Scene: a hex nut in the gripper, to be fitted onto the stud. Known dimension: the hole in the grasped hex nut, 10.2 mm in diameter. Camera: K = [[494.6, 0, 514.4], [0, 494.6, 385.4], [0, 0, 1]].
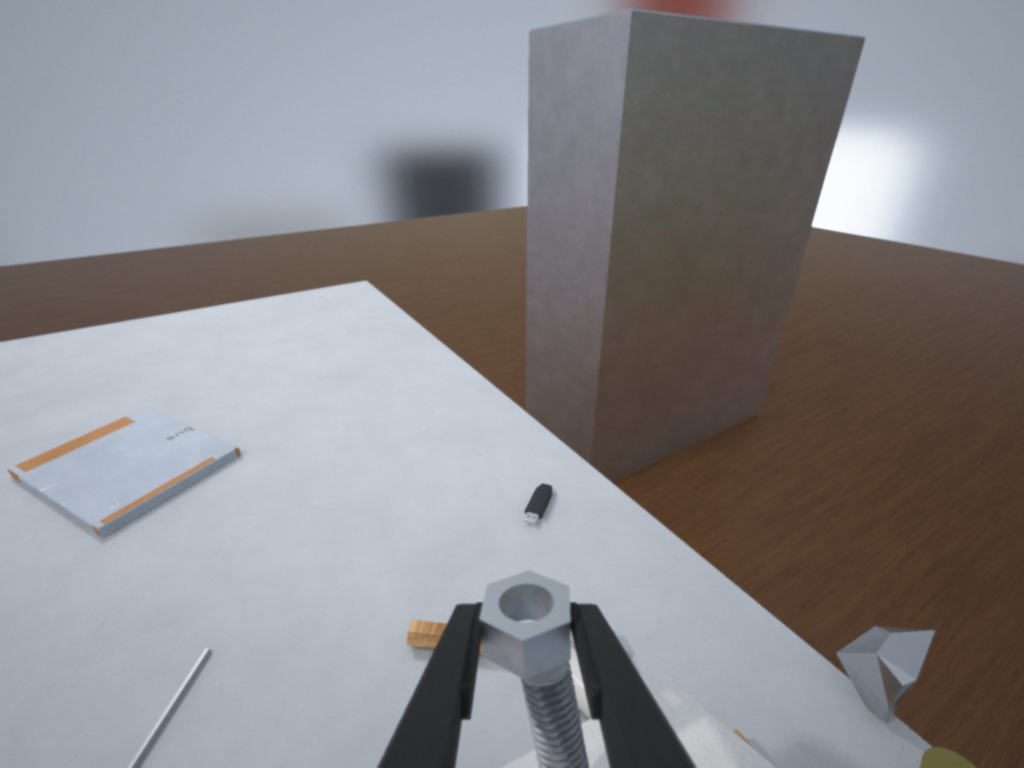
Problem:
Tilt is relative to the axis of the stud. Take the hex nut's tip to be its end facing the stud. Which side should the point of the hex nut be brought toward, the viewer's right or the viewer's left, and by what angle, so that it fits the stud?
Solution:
The viewer's right, 7°
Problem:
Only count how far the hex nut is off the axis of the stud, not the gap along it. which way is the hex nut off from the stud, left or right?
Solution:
left
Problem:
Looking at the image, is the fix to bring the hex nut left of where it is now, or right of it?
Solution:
The fix is to bring it right.
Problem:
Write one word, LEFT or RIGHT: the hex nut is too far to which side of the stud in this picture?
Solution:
LEFT
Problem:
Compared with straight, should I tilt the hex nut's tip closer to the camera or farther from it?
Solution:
Closer to the camera.
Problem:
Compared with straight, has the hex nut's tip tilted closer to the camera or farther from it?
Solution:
Farther from the camera.
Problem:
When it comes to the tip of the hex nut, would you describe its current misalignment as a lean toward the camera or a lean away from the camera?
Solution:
Away
